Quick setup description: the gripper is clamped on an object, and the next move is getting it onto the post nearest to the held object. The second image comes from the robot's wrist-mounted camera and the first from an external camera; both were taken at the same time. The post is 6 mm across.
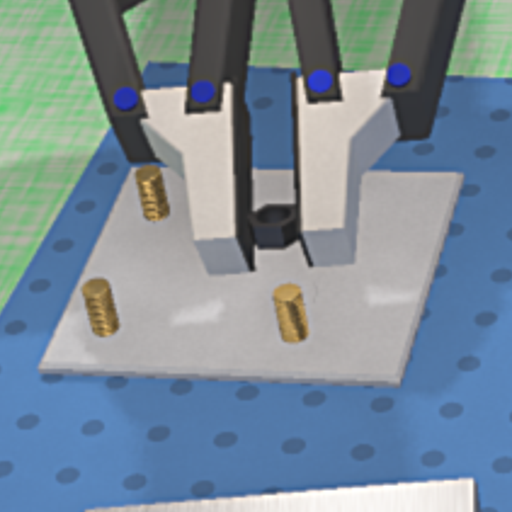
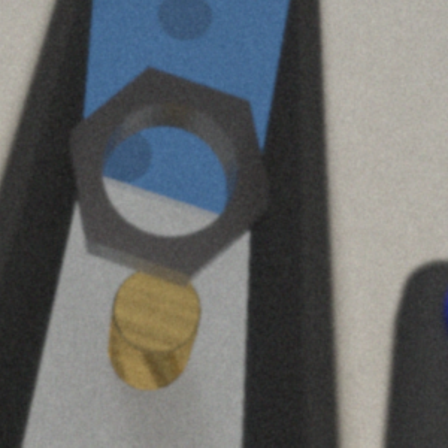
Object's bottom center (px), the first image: (278, 238)
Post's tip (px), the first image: (286, 291)
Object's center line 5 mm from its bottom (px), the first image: (273, 215)
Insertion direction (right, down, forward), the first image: [0.13, 0.77, 0.63]
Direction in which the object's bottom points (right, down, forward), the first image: [0.15, 0.86, 0.49]
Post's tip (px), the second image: (156, 309)
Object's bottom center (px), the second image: (163, 187)
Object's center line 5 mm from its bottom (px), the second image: (169, 168)
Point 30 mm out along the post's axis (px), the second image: (195, 121)
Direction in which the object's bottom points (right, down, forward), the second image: [-0.04, 0.31, 0.95]
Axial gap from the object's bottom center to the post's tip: 15.1 mm
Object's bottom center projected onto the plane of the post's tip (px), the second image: (149, 270)
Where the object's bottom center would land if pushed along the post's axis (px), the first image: (290, 299)
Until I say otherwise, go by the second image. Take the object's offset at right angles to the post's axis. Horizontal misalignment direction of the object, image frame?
left
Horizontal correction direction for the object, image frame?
right
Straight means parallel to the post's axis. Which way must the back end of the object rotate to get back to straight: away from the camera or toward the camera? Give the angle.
Away from the camera, 10°
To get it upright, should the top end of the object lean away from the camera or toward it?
away
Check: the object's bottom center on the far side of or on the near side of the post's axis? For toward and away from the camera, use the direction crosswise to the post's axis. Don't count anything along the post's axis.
Far side
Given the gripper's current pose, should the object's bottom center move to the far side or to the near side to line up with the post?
Near side
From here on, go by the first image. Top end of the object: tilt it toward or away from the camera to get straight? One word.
toward
